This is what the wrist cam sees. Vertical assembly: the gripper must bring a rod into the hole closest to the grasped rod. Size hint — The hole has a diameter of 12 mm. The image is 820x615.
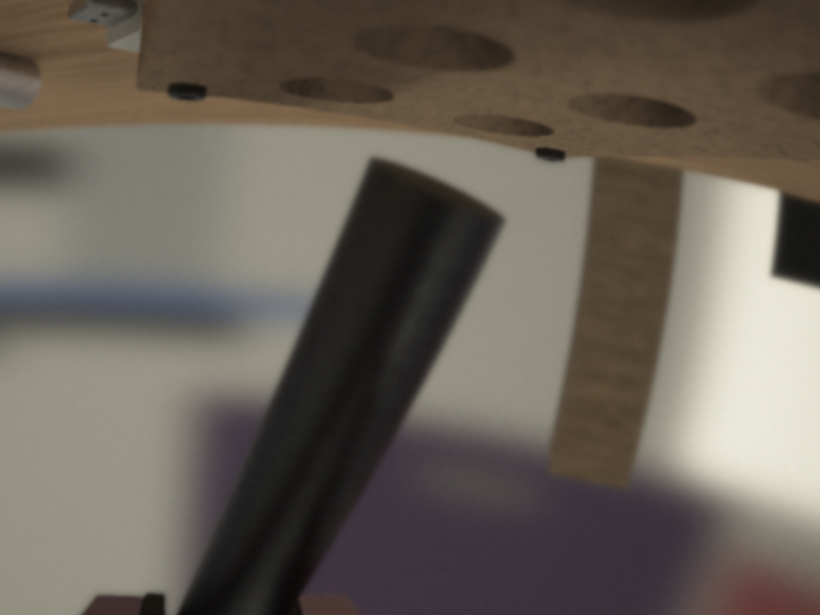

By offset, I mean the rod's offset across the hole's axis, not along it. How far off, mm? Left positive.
-1.1 mm
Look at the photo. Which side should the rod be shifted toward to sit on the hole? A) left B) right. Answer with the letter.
A
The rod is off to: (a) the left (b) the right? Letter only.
b
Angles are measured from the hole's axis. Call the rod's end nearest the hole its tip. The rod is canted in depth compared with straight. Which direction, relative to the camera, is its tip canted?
Toward the camera
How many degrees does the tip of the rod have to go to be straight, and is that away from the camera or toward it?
11°, away from the camera
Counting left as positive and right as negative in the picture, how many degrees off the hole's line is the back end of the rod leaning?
18°
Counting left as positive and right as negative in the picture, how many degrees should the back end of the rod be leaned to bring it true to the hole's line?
-18°
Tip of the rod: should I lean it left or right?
Left.
